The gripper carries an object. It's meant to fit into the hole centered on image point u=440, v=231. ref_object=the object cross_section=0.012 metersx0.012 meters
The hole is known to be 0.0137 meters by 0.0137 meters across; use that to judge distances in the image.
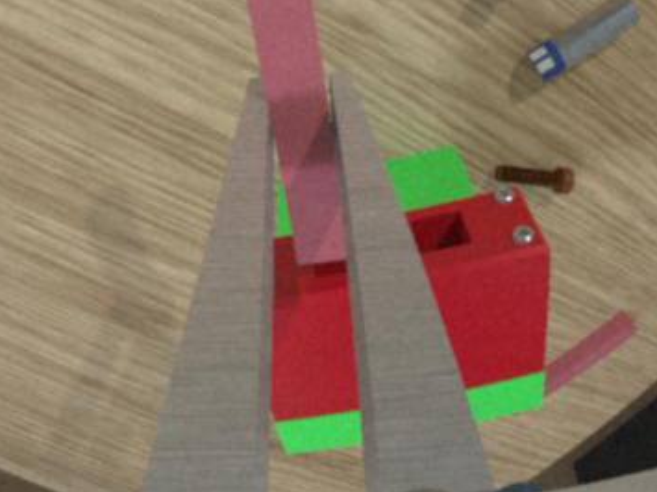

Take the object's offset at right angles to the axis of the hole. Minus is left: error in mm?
-29.5 mm
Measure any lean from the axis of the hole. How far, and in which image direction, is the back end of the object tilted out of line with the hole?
5° to the right
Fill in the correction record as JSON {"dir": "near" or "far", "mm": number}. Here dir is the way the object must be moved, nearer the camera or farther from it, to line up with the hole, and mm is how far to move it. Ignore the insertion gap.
{"dir": "far", "mm": 5.4}
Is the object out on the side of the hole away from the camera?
No
